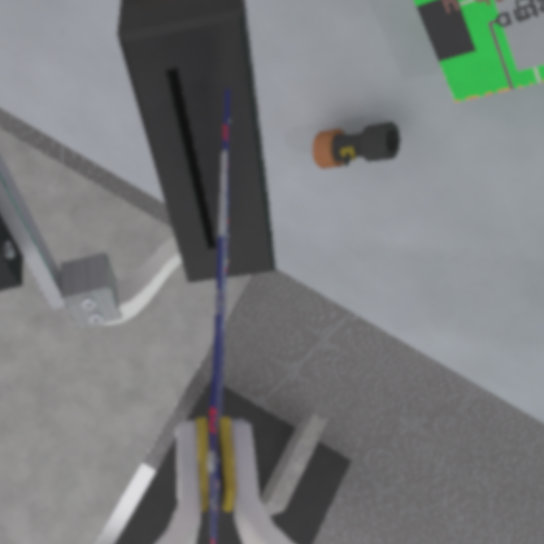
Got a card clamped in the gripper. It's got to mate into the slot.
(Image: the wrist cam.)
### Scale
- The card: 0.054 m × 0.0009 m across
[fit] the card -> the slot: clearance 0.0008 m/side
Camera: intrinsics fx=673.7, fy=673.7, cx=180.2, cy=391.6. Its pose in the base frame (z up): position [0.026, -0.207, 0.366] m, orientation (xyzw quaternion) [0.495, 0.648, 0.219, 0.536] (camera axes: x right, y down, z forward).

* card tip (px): (226, 184)
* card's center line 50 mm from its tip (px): (219, 356)
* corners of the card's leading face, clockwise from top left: (225, 93), (229, 93), (227, 253), (224, 253)
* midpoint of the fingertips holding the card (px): (212, 429)
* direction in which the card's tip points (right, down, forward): [0.06, -0.87, 0.48]
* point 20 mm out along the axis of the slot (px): (195, 225)
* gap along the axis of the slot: 7.4 mm
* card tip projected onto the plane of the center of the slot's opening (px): (225, 164)
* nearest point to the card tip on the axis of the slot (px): (194, 190)
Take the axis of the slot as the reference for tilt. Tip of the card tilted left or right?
Right
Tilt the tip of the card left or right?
Left
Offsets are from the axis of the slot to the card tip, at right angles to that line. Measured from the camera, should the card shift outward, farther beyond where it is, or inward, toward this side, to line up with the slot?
Outward
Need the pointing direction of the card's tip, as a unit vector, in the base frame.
[0.09, -0.43, -0.90]
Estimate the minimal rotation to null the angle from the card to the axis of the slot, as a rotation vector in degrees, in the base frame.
[-3, -4, 2]
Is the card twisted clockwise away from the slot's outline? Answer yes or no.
Yes
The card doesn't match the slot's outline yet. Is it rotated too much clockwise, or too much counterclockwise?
It's rotated too much clockwise.
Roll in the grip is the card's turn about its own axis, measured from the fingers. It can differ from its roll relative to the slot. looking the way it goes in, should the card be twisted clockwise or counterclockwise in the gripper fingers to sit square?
clockwise
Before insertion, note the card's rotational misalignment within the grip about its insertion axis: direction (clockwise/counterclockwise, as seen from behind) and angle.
Counterclockwise, 3.2°
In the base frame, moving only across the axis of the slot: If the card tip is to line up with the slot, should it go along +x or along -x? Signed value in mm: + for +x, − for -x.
1.5
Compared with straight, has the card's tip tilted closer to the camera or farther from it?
Closer to the camera.
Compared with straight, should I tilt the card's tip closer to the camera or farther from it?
Farther from the camera.
